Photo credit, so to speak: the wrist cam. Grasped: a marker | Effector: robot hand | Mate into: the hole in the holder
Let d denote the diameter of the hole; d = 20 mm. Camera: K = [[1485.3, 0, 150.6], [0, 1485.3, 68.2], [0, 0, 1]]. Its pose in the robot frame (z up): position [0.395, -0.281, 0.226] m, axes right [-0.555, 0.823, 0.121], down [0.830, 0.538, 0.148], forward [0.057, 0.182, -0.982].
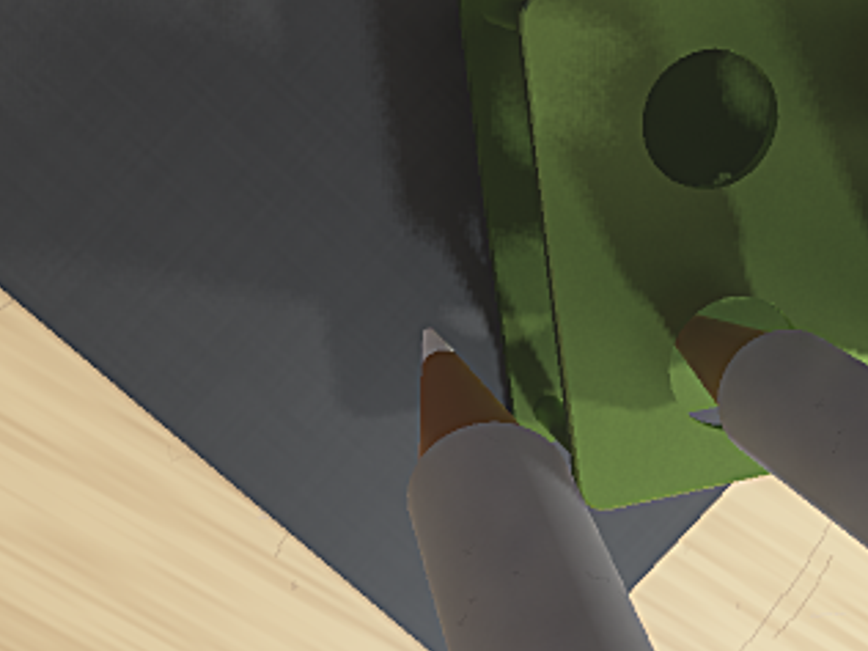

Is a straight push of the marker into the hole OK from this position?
Not yet. Swing the marker's tail end 7° to the right and 10° toward the top of the picture, pivoting on its leading end. Move the marker 40.4 mm to the right and 28.4 mm toward the top of the picture. Then push it straight in.
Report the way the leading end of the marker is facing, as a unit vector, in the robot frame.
[-0.21, 0.00, -0.98]
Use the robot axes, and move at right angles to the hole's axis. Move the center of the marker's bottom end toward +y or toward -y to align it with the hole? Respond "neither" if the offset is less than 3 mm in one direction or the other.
+y
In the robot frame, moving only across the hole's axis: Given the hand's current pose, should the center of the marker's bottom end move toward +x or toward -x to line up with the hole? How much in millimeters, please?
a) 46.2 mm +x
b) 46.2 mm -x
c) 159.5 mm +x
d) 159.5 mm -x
b
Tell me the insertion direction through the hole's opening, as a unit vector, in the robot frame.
[0.00, 0.00, -1.00]
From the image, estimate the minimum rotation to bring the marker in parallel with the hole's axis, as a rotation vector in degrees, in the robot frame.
[0, -12, 0]
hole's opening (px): [710, 119]
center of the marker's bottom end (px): [429, 334]
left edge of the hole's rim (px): [642, 121]
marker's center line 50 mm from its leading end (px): [516, 566]
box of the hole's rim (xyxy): [642, 48, 778, 189]
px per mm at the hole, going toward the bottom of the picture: 7.1
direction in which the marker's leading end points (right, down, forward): [0.00, -0.32, 0.95]
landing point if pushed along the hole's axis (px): [423, 327]
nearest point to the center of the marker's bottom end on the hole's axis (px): [720, 123]
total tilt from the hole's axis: 12°
